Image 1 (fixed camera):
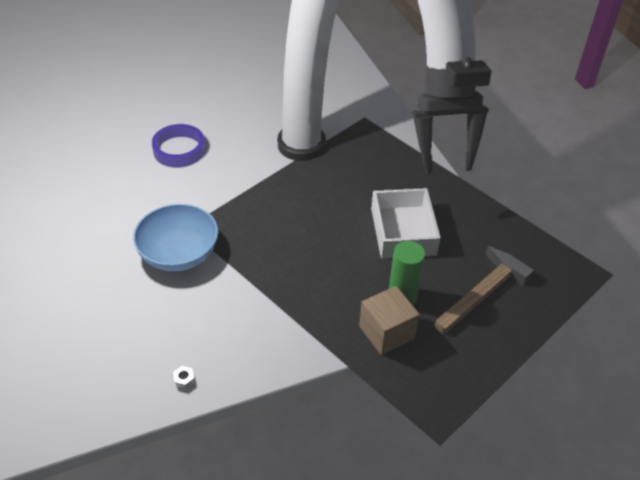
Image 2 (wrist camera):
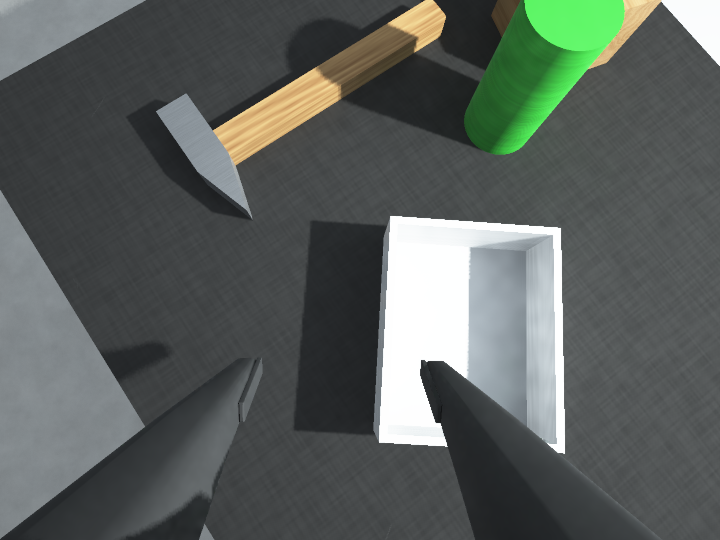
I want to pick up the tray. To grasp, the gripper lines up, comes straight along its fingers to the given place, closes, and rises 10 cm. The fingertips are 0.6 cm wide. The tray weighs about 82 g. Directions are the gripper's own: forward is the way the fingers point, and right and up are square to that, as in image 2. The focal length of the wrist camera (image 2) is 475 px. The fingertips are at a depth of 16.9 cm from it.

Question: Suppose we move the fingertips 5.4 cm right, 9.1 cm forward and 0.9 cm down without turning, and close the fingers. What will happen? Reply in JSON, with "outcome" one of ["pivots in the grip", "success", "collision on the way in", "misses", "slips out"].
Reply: {"outcome": "collision on the way in"}

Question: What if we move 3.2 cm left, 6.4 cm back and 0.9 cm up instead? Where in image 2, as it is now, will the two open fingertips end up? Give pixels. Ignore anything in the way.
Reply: (60, 456) and (319, 458)

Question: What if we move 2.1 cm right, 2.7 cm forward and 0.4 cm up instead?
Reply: (326, 328) and (462, 330)

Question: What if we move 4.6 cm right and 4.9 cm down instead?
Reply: (387, 485) and (531, 485)

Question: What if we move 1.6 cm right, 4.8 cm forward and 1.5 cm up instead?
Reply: (315, 287) and (440, 290)

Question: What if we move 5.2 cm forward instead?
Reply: (281, 315) and (403, 317)

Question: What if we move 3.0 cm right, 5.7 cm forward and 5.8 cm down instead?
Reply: (344, 422) and (455, 423)

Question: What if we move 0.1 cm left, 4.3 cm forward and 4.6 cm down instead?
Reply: (278, 415) and (398, 416)
